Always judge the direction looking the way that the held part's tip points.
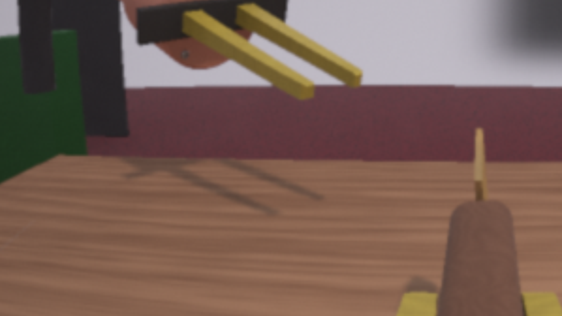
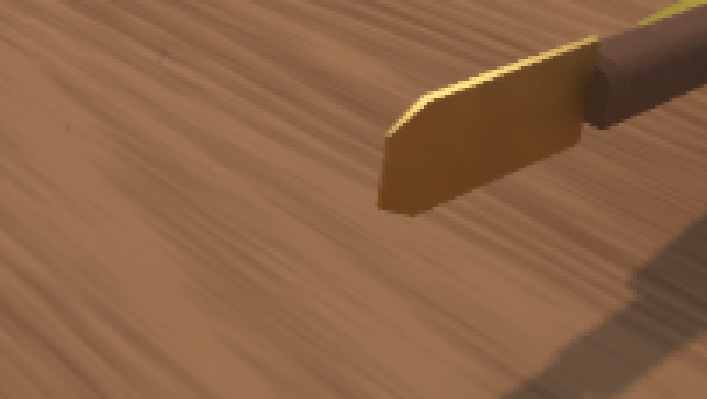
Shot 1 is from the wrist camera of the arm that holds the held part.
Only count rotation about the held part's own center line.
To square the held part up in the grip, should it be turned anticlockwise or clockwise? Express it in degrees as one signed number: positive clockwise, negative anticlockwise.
+6
